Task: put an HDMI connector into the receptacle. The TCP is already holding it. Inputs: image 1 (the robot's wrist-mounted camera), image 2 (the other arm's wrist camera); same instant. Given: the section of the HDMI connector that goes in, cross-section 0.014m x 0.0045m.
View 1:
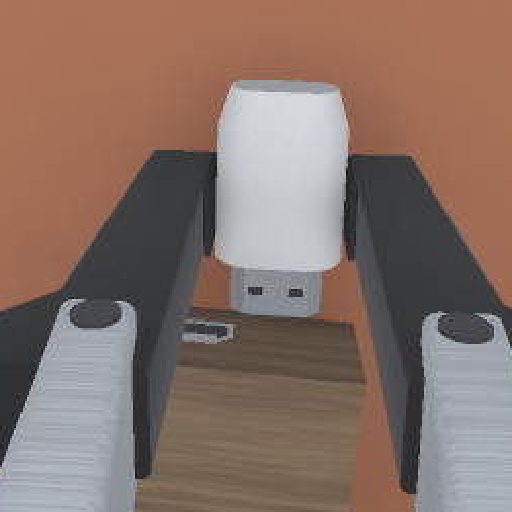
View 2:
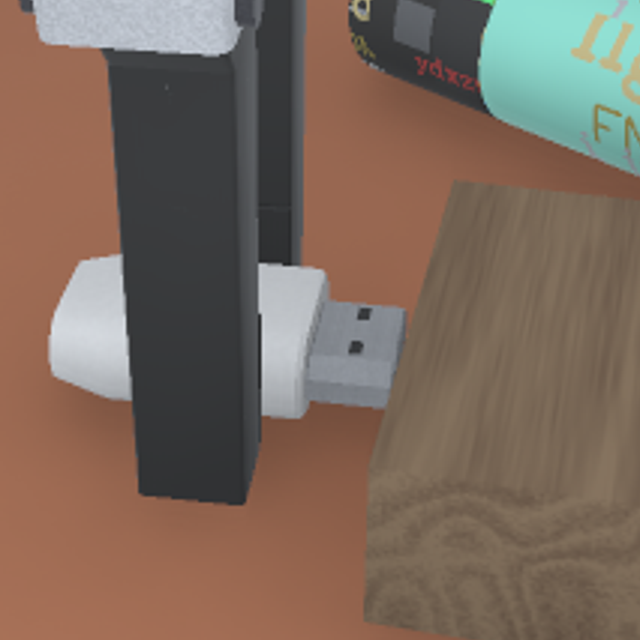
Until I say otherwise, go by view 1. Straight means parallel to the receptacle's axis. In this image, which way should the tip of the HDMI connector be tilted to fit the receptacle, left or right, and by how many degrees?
Left, 3 degrees
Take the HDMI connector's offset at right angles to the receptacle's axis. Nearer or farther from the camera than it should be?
farther
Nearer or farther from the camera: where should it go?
nearer
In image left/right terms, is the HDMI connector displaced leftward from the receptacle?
No
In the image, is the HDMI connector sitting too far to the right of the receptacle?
Yes
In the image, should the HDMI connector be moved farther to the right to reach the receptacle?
No
